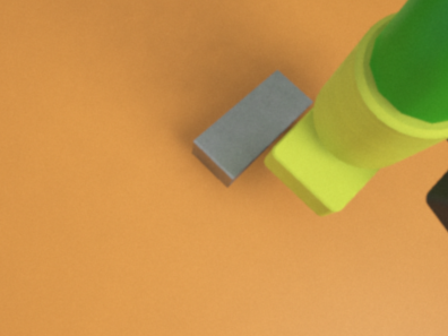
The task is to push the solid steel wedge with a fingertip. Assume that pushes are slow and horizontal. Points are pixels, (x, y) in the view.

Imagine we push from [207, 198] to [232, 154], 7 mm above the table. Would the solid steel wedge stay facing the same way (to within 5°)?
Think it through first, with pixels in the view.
In the view, it goes mostly up.
The center of mass is at [242, 135].
The push's line passes through the center of mass.
Pushing up, through the center of mass, slides it with almost no turn.
Answer: Yes.
